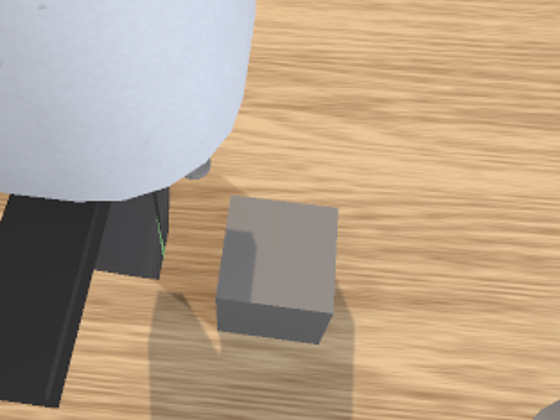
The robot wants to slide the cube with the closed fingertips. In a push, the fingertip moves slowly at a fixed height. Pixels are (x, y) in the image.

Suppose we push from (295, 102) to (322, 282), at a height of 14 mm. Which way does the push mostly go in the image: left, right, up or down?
down

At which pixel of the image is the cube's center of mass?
(275, 271)

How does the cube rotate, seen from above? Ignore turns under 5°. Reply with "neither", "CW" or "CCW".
CW
